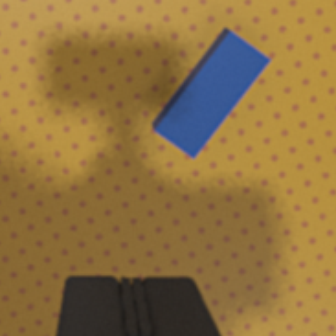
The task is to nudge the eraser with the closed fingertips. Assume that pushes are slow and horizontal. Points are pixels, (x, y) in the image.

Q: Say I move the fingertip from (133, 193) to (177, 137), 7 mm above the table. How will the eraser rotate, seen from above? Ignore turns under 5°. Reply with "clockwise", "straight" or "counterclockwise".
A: straight
